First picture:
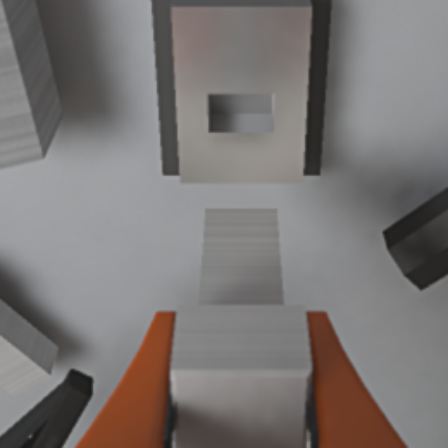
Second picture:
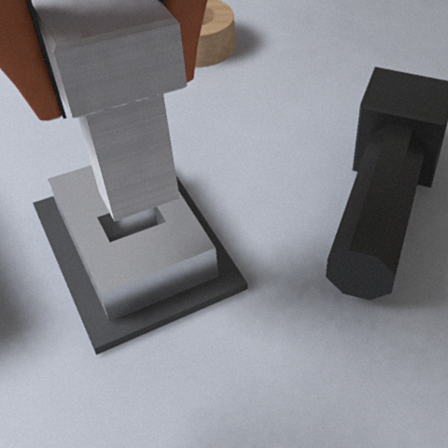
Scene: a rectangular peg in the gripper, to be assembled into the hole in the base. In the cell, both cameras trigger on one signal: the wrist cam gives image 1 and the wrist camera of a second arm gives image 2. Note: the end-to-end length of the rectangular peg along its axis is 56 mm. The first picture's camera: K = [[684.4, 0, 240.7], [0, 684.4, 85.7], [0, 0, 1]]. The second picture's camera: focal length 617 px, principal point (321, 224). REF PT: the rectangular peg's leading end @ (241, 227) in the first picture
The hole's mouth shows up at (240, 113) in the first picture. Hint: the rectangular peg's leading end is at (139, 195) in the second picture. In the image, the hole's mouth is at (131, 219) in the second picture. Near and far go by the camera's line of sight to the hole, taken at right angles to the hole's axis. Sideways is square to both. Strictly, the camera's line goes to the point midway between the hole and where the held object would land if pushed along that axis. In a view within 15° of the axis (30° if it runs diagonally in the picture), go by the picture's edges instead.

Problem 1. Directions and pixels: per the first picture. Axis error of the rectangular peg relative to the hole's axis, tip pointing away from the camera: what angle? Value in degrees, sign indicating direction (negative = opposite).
0.0
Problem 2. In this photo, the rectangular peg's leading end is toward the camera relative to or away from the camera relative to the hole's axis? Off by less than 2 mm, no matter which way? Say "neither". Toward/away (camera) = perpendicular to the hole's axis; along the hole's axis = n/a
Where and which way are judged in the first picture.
Away
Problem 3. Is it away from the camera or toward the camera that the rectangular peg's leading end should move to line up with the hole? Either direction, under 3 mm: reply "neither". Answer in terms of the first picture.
Toward
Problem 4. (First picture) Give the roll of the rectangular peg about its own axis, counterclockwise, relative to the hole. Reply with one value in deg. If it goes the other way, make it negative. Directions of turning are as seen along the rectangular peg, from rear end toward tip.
0.0
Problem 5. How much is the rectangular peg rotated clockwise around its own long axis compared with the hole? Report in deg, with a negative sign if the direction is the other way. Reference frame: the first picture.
0.0
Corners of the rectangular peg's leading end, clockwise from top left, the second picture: (99, 193), (162, 172), (179, 198), (114, 221)
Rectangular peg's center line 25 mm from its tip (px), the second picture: (123, 122)
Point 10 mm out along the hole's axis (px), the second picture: (126, 197)
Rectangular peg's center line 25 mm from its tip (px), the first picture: (241, 298)
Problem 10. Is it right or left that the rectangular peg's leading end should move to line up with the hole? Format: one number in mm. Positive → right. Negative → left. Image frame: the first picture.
0
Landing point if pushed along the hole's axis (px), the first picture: (241, 169)
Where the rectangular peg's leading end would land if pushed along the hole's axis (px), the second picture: (153, 258)
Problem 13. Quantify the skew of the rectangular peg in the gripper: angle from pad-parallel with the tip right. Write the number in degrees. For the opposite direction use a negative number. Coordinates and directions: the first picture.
0.0
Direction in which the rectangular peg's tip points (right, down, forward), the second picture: [-0.05, 0.69, 0.72]
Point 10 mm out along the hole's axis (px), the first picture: (240, 132)
